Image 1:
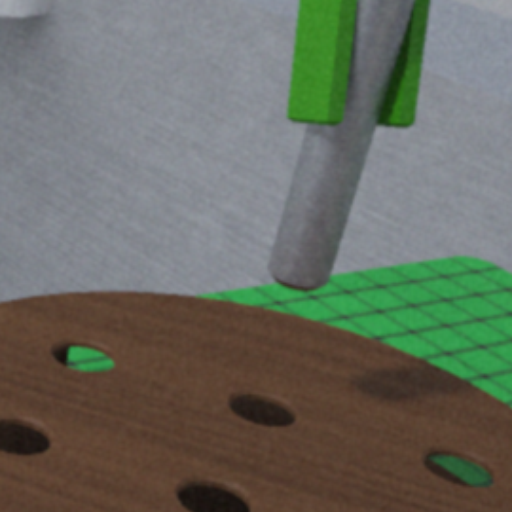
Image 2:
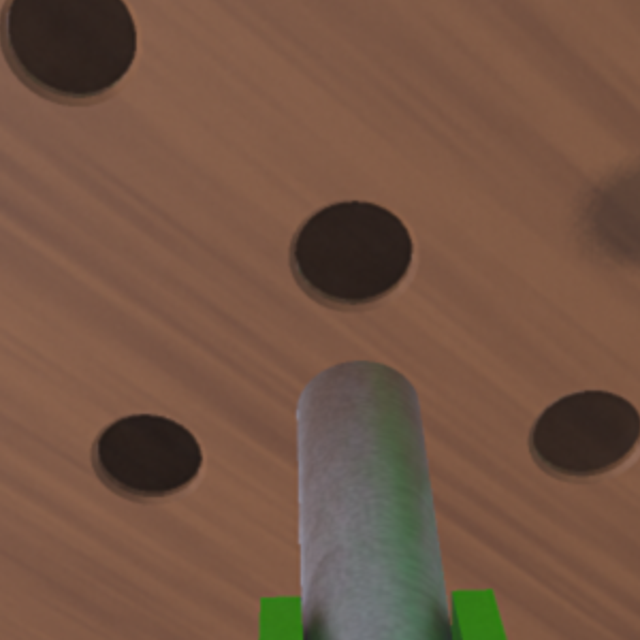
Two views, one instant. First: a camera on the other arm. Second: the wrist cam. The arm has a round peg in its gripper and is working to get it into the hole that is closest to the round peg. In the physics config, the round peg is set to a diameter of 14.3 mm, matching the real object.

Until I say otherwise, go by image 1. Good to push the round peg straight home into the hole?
Yes. It's lined up and straight, so guide it straight in.
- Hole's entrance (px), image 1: (263, 407)
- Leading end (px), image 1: (295, 281)
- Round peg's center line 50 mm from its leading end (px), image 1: (356, 72)
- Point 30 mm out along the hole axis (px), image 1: (291, 298)
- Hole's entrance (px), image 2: (354, 257)
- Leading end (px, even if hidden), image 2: (357, 401)
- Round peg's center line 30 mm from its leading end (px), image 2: (371, 574)
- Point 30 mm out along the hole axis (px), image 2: (356, 383)
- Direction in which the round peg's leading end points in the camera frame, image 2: [-0.01, -0.63, 0.78]
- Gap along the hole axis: 34.2 mm
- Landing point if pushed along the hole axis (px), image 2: (354, 254)
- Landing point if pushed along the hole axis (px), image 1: (263, 407)
